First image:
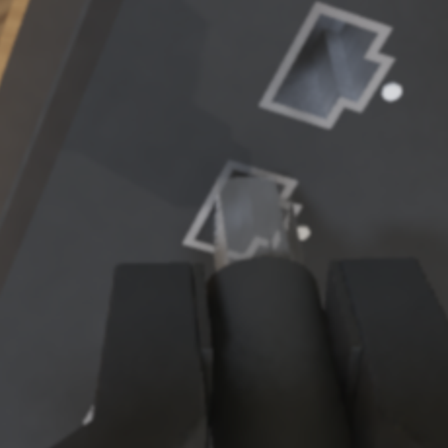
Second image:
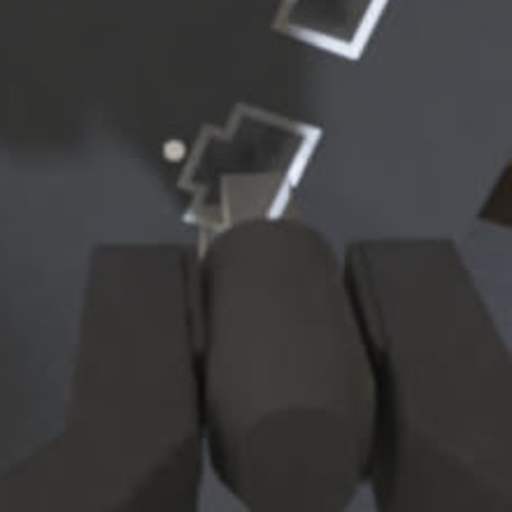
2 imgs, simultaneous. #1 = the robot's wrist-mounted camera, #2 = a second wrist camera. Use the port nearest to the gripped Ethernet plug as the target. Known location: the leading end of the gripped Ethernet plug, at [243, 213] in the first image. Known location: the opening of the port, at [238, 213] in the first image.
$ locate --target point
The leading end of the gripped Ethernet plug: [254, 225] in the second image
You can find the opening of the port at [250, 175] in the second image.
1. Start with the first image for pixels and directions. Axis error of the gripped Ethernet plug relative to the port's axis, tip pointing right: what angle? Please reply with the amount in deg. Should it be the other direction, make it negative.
-1
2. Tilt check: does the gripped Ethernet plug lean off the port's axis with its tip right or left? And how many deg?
1° left
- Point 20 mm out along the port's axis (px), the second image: [273, 267]
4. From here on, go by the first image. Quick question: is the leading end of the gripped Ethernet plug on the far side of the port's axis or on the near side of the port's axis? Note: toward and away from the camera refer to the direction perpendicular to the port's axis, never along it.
Near side
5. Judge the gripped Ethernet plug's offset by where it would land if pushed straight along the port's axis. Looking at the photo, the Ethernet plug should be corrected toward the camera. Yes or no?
No
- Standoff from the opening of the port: 4.4 mm
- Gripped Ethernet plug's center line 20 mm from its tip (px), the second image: [271, 318]
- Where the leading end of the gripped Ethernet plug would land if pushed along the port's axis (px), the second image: [249, 207]
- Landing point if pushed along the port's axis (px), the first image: [240, 190]
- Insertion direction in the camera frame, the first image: [0.03, -0.69, 0.72]
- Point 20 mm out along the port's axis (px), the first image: [252, 327]
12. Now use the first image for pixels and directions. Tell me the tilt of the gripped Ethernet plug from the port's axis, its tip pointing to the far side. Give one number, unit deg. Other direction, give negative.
-3
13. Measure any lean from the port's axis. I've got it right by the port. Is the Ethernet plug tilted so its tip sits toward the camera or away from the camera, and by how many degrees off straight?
Tip toward the camera, 3°
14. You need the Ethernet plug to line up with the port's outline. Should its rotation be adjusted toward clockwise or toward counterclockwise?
It should be adjusted toward clockwise.
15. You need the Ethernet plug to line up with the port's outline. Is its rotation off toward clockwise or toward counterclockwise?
It's off toward counterclockwise.
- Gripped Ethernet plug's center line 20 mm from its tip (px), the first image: [262, 338]
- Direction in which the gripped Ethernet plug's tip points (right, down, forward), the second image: [0.06, -0.45, 0.89]
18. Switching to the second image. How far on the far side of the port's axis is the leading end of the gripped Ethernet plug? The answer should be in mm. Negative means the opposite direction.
+3.5
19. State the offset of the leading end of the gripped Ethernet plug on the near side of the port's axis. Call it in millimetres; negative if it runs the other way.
-3.5
